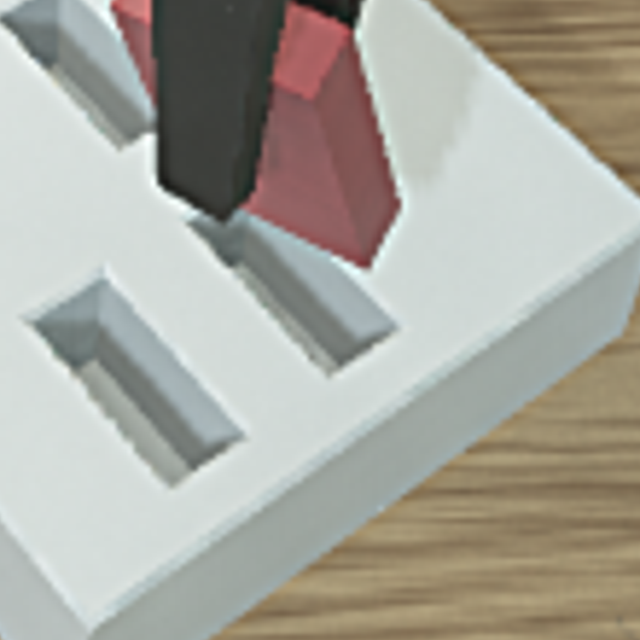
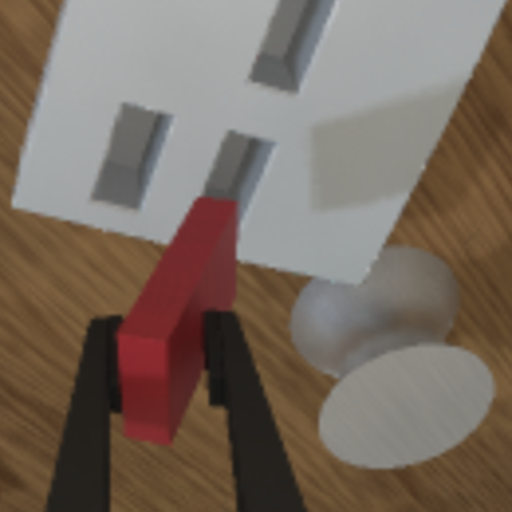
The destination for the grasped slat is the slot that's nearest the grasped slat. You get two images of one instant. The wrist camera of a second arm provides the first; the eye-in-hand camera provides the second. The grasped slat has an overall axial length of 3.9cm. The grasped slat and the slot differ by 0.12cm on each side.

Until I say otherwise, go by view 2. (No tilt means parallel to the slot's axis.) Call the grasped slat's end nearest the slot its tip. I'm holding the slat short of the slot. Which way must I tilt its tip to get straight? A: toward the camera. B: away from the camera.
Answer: A

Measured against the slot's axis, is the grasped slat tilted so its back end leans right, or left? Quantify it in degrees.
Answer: Left, 19°

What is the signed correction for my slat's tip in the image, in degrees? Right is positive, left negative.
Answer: -19°

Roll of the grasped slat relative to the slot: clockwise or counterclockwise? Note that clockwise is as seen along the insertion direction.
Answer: Counterclockwise

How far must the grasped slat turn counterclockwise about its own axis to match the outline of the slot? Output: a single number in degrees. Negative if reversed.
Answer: -20
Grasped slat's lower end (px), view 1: (293, 195)
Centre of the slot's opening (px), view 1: (292, 270)
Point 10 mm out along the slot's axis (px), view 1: (304, 210)
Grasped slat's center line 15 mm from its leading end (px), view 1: (270, 132)
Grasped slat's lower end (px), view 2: (217, 246)
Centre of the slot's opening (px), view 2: (233, 186)
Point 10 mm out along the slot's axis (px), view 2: (239, 216)
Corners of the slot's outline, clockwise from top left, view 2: (229, 132), (276, 145), (236, 235), (192, 224)
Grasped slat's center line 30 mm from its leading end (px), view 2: (164, 352)
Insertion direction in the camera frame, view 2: [-0.02, -0.49, 0.87]
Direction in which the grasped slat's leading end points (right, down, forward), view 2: [0.32, -0.40, 0.86]
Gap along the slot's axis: 18.1 mm
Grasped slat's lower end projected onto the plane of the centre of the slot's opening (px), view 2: (209, 188)
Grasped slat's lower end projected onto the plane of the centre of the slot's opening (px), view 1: (272, 304)

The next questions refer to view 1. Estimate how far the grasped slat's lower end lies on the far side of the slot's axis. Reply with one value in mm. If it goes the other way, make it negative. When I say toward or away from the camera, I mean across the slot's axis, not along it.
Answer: -4.4
